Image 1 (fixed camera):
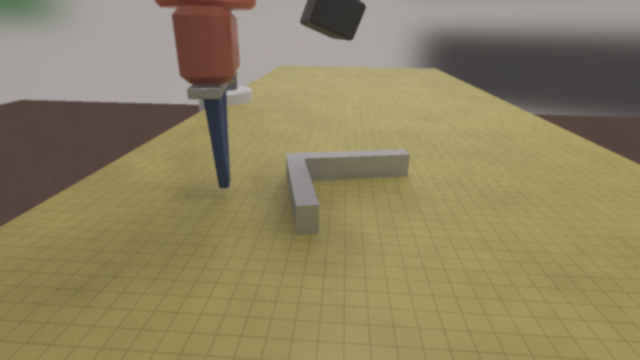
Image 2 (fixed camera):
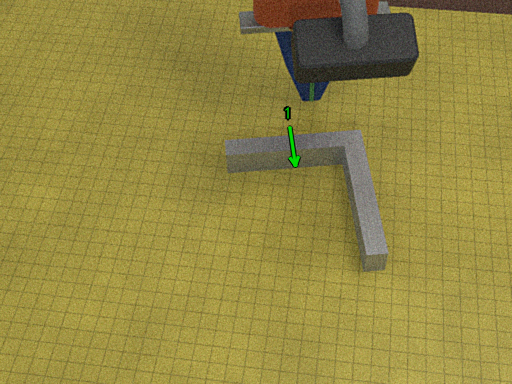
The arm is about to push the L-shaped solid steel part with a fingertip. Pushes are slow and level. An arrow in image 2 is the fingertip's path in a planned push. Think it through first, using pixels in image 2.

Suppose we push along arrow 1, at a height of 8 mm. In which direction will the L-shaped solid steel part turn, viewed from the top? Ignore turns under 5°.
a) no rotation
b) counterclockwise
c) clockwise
Center of mass: (326, 176)
Path: (289, 127) to (295, 165)
Looking along the push, its line passes 20 mm right of the center of mass.
Pushing on the right turns it counterclockwise.
Answer: b
